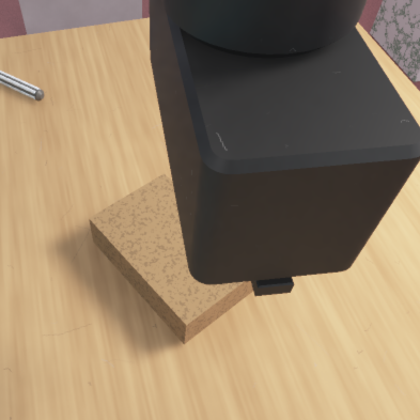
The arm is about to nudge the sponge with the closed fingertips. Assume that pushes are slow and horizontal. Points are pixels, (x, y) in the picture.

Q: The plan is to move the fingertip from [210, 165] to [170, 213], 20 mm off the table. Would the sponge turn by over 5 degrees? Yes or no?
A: Yes
